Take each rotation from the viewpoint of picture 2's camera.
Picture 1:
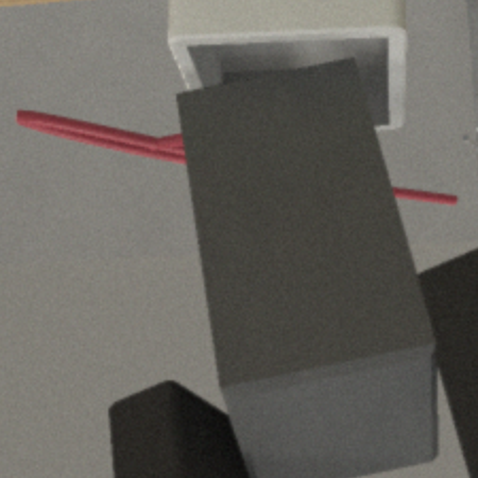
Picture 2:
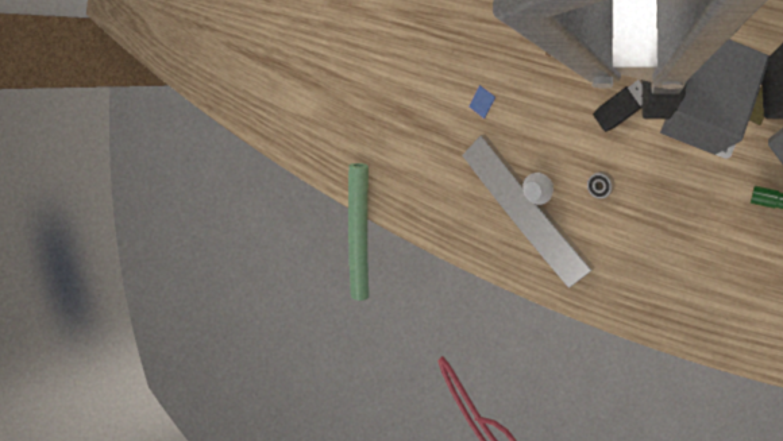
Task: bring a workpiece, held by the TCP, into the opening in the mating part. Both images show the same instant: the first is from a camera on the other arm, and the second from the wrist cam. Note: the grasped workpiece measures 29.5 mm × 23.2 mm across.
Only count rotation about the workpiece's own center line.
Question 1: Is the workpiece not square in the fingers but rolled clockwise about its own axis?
yes
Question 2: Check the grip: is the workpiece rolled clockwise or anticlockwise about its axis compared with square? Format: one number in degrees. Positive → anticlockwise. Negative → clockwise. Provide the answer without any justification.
-22
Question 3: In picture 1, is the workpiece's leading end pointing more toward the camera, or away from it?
away
